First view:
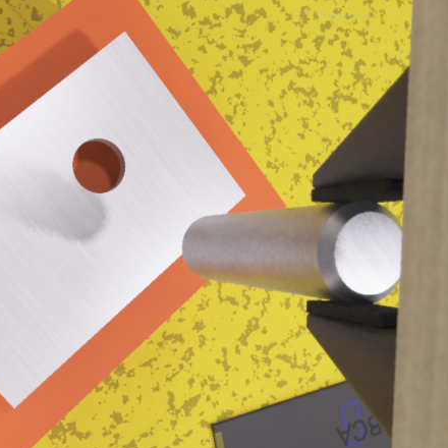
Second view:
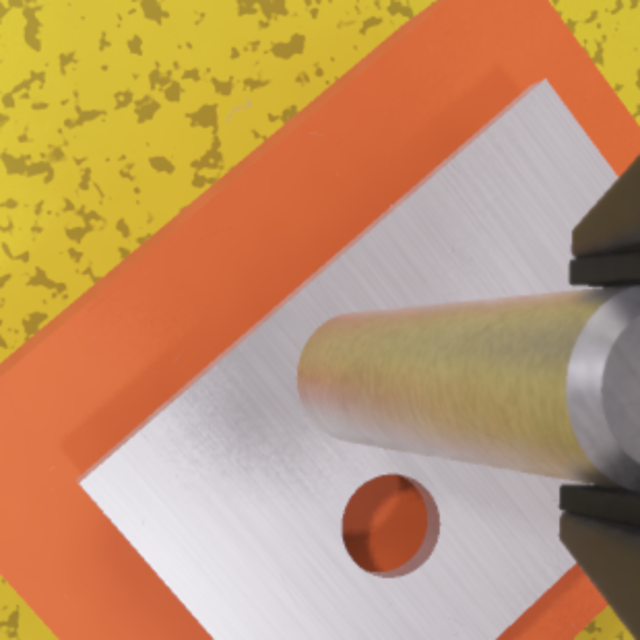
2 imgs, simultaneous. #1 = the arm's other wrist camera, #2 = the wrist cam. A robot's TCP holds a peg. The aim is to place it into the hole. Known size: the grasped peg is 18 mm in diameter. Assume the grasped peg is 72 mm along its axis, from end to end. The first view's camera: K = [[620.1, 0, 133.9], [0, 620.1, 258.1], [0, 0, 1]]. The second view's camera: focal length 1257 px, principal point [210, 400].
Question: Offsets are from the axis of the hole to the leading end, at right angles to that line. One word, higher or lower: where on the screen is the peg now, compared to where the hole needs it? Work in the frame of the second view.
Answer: higher
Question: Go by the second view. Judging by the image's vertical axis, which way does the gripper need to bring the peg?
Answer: Down
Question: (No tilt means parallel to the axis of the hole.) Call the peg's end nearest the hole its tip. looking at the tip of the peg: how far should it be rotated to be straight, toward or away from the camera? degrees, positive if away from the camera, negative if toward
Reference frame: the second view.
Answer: +3°
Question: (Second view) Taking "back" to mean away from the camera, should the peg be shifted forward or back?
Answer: back
